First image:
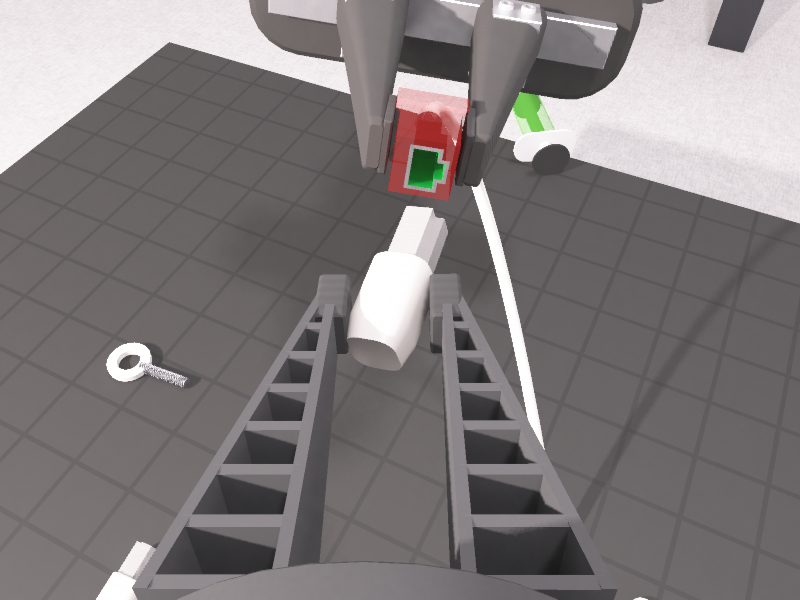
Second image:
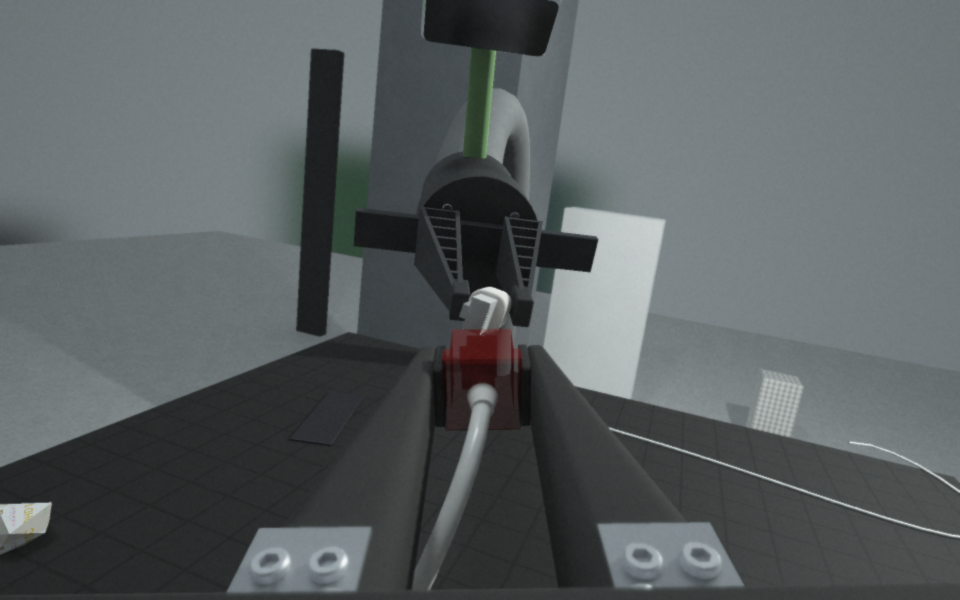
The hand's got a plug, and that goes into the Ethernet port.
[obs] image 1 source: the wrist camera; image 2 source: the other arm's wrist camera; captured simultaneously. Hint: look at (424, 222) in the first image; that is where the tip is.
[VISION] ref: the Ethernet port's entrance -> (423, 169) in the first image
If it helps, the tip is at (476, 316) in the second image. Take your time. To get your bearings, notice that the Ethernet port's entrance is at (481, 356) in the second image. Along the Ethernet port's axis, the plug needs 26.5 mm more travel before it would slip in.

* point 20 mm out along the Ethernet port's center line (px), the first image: (417, 213)
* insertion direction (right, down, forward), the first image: [0.09, -0.69, 0.72]
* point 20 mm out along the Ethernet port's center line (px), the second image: (481, 330)
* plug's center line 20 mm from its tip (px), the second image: (486, 310)
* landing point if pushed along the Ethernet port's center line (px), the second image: (475, 348)
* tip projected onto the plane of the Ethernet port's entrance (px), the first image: (431, 161)

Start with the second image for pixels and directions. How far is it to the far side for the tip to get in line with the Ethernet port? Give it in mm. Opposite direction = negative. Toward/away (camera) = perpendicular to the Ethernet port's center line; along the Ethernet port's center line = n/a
2.7

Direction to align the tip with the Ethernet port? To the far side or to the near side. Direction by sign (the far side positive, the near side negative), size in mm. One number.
2.7

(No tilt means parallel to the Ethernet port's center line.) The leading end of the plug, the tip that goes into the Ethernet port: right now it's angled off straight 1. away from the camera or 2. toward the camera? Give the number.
2

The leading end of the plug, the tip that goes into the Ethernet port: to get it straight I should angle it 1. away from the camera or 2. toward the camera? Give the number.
1

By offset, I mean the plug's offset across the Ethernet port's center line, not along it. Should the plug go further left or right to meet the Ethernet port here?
right

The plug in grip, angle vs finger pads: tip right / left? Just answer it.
left

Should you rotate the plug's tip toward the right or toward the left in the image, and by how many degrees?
Toward the right, 11°

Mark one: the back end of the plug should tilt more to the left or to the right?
left

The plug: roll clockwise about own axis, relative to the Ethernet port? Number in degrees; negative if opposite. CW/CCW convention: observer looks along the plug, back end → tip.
-19

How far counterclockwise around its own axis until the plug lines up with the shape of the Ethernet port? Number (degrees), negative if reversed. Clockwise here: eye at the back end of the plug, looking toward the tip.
-19

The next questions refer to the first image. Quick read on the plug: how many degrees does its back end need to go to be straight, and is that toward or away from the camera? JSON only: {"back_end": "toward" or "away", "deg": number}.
{"back_end": "toward", "deg": 15}
